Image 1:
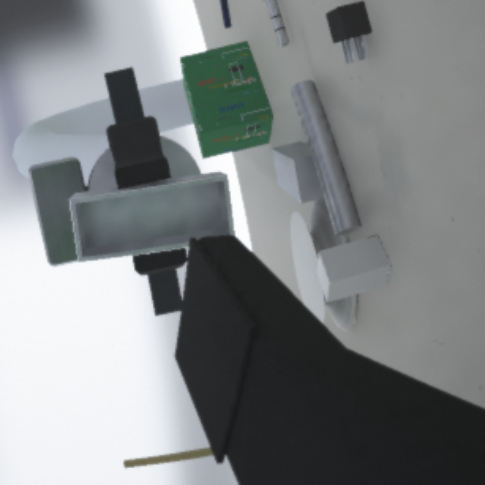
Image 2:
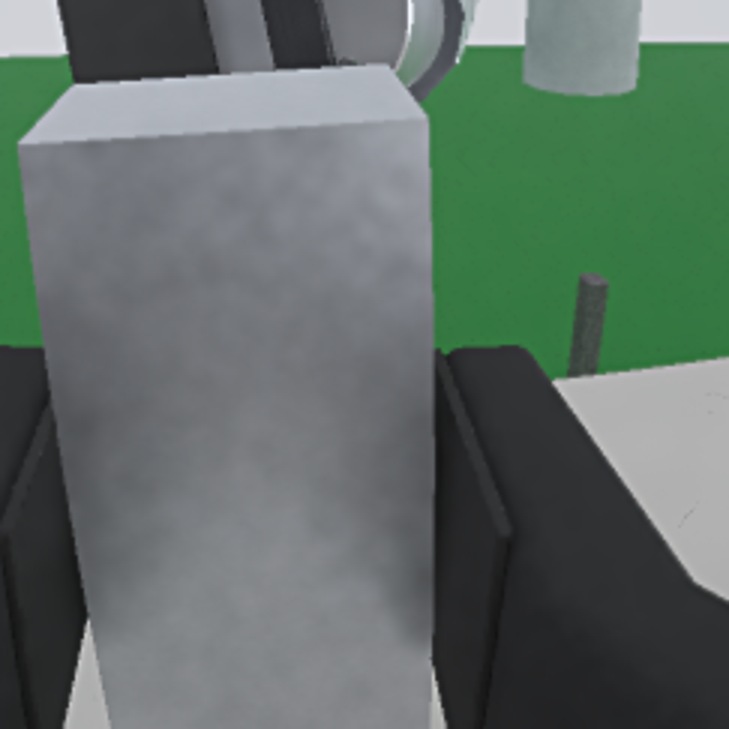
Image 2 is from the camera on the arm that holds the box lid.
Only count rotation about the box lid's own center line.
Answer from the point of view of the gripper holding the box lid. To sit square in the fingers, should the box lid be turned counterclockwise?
no
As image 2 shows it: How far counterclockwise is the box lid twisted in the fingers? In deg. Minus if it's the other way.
3.9
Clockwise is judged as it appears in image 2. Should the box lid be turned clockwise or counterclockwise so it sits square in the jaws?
clockwise
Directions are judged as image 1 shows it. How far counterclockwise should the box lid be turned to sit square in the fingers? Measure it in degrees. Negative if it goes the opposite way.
3.9
